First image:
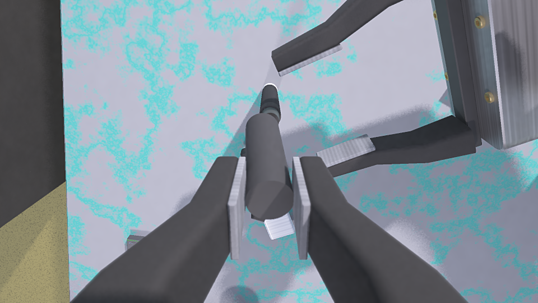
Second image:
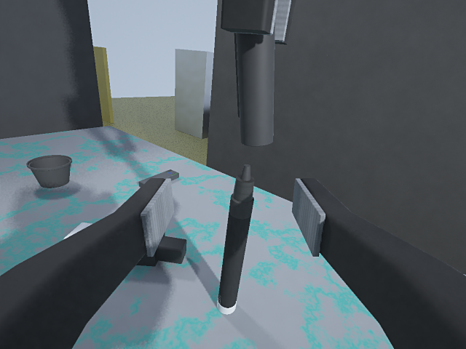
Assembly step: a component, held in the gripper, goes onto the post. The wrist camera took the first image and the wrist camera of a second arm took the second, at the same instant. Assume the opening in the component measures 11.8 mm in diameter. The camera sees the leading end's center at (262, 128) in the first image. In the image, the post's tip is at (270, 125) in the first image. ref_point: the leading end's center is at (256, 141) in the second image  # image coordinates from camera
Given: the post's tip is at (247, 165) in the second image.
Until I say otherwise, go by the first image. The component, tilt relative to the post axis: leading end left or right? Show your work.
Leading end at (262, 128)
50 mm back along its center line: (269, 193)
If it were straight, that would be at (258, 173)
The difference has a component of 11.0 px right
At about 3.12 px/mm, that's 11.0 / 3.12 = 3.5 mm
Its tail end leans asin(3.5 / 50) = 4° that way, so its leading end points left
=> Left
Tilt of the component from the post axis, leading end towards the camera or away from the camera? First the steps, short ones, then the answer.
Leading end at (262, 128)
50 mm back along its center line: (269, 193)
If it were straight, that would be at (258, 173)
The difference has a component of 21.2 px away from the camera
At about 2.81 px/mm, that's 21.2 / 2.81 = 7.5 mm
Its tail end leans asin(7.5 / 50) = 9° that way, so its leading end points towards the camera
=> Towards
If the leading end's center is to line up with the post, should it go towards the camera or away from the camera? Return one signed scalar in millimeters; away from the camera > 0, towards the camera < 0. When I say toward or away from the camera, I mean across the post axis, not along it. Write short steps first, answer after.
The first image: leading end at (262, 128), post at (270, 125)
The second image: leading end at (256, 141), post at (247, 165)
Let g be the gap along the axis, d the offset away from the first image's camera, and s the offset to the right in the first image
s ≈ -3.9 mm
In the first image it looks 1.4 mm out along the axis: 0.27 g + 0.96 d + 0.04 s = 1.4
In the second image it looks 12.0 mm out along the axis: 0.93 g + 0.13 d - 0.35 s = 12.0
Solving: g = 11.7 mm, d = -1.7 mm
=> 1.7
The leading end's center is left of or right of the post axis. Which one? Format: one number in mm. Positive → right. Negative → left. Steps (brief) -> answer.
Leading end at (262, 128), post at (270, 125)
Gap along the axis ≈ 11.7 mm
Pushed straight on, it lands at (262, 121)
Its miss has a component of 7.7 px left
Scale that way ≈ 1.98 px/mm
Offset = 7.7 / 1.98 = 3.9 mm
=> -3.9
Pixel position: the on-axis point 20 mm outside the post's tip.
(270, 137)
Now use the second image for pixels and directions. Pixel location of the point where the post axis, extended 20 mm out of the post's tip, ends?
(253, 125)
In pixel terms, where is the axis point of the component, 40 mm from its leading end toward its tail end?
(255, 47)
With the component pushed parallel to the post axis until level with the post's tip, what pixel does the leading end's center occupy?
(253, 163)
